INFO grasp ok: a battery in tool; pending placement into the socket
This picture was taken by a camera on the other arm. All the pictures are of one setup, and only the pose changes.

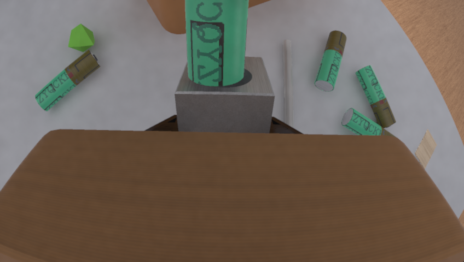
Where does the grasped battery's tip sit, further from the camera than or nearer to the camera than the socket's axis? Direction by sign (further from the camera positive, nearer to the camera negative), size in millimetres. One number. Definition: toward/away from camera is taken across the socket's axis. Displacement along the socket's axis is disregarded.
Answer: -3.5
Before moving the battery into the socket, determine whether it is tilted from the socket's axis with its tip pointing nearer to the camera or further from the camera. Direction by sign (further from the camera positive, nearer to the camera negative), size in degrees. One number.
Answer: 0
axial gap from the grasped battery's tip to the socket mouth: 1.8 mm

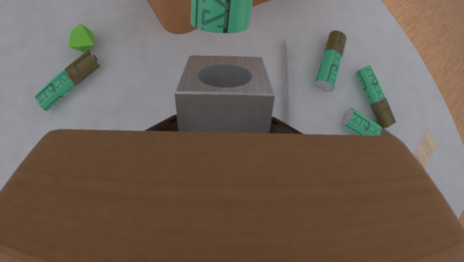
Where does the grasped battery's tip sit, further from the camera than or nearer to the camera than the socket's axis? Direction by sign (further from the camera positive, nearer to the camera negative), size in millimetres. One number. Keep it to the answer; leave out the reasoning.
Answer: 0.1
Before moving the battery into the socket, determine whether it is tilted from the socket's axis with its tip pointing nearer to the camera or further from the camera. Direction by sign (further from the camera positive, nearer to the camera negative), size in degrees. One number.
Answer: 5
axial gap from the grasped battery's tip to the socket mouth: 20.4 mm

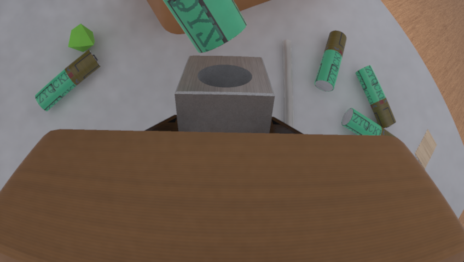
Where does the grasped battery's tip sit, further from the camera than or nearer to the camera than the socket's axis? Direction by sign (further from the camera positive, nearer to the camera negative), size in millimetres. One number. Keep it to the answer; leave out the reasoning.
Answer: 1.6
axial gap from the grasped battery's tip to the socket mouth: 14.8 mm

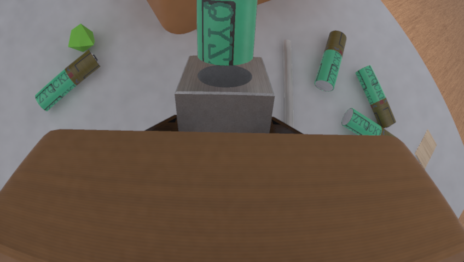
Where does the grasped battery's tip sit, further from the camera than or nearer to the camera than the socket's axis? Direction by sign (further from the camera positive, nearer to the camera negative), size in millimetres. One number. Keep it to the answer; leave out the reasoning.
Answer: 0.0
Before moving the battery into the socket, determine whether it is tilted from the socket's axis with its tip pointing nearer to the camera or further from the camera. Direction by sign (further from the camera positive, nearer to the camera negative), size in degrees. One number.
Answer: 0
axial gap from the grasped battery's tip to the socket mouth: 8.1 mm
